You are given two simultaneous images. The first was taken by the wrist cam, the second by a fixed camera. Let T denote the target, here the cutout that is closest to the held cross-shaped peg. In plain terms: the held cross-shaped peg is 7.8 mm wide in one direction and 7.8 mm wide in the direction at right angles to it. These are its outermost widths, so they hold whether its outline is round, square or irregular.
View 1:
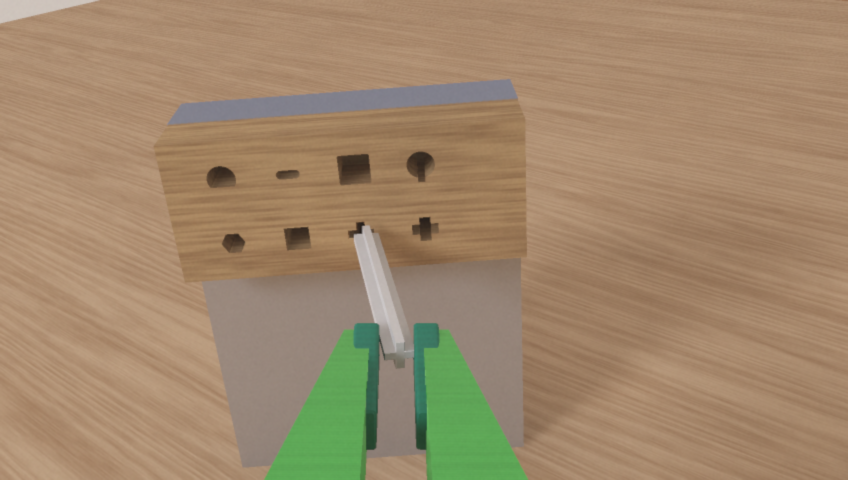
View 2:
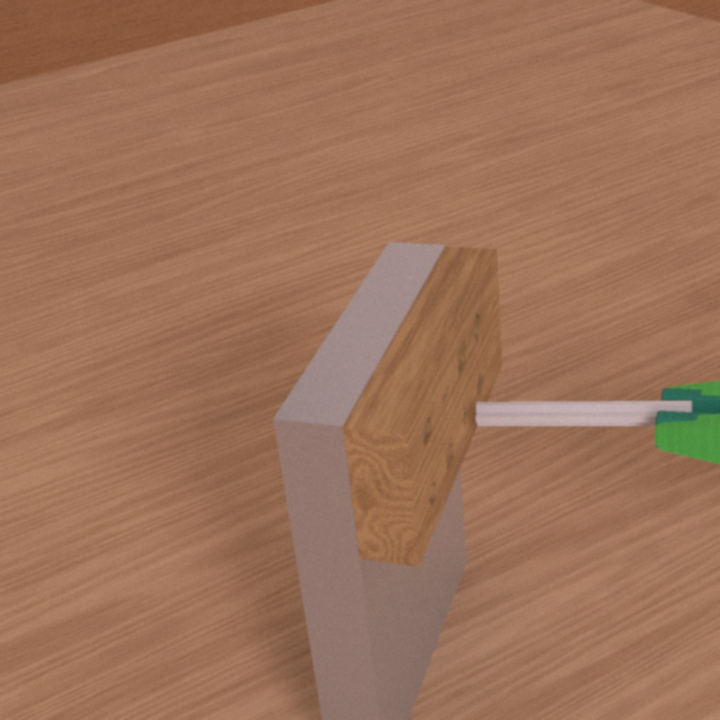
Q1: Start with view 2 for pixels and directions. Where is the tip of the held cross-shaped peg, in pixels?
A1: [476, 413]
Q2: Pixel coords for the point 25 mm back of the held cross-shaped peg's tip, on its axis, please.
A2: [554, 413]
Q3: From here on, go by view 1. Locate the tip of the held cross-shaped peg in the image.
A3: [366, 236]
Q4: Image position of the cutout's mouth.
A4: [361, 233]
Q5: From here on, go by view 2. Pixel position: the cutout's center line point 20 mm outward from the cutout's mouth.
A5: [525, 423]
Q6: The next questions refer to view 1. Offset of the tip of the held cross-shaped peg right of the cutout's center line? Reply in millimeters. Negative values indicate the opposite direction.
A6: 1.5
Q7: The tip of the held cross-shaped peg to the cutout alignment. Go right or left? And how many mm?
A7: 1.5 mm left
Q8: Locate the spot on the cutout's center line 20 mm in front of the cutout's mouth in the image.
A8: [359, 264]
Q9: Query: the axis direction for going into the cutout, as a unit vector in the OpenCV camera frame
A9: [-0.04, -0.46, 0.89]
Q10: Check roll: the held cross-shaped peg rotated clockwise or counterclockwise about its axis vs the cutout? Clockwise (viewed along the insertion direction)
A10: clockwise
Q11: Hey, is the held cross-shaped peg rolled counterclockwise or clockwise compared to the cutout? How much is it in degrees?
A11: 5 degrees clockwise
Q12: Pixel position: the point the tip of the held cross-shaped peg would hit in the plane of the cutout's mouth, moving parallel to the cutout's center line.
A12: [366, 231]
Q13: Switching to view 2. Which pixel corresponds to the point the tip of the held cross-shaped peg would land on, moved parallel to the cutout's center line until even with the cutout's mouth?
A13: [466, 412]
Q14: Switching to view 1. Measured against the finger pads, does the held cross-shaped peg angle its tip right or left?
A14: left
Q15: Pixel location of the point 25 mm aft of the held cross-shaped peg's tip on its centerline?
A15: [376, 273]
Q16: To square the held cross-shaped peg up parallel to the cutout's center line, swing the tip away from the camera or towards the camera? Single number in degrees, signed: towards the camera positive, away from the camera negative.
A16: 2
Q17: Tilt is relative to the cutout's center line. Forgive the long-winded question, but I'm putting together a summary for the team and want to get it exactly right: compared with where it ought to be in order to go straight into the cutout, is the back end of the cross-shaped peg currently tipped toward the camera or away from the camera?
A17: Toward
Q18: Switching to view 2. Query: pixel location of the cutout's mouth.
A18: [465, 417]
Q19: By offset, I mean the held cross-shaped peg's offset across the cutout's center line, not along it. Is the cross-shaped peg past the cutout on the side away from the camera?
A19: Yes
